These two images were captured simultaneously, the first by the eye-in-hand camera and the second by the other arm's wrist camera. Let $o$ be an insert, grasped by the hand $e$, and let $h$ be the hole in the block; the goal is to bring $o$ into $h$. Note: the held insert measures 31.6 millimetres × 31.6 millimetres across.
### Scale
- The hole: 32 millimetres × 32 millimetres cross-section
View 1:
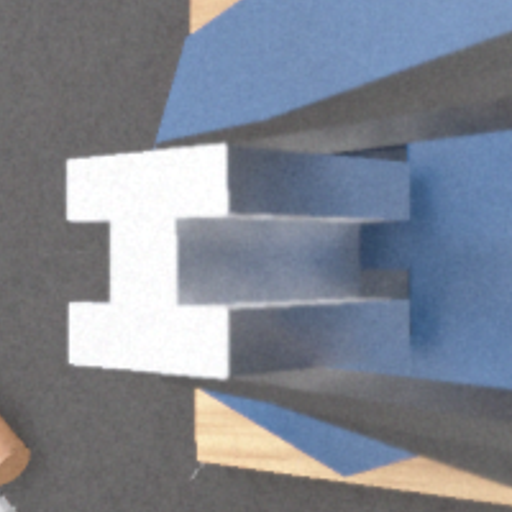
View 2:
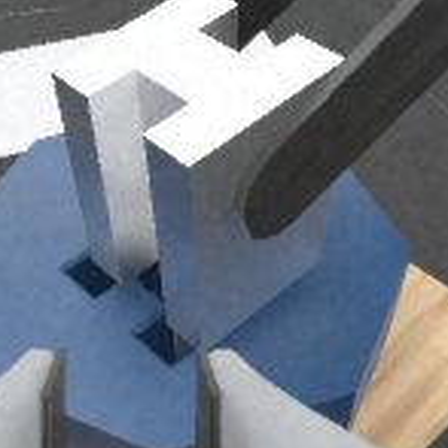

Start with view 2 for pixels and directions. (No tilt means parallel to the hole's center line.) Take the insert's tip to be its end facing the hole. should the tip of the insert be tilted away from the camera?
no
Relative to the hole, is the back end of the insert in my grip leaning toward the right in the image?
No
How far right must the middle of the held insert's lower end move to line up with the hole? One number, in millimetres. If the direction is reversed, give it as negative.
-6
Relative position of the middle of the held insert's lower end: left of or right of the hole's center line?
Right
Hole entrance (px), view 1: (322, 235)
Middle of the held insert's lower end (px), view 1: (328, 260)
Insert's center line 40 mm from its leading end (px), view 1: (171, 261)
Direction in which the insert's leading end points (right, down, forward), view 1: [0.73, 0.00, 0.68]
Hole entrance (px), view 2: (176, 270)
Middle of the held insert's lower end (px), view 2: (205, 259)
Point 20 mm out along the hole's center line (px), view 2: (174, 198)
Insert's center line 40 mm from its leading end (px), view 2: (195, 97)
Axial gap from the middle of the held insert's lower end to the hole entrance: 4 mm
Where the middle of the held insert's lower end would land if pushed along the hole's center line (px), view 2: (205, 272)
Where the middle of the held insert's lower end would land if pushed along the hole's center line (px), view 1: (340, 259)
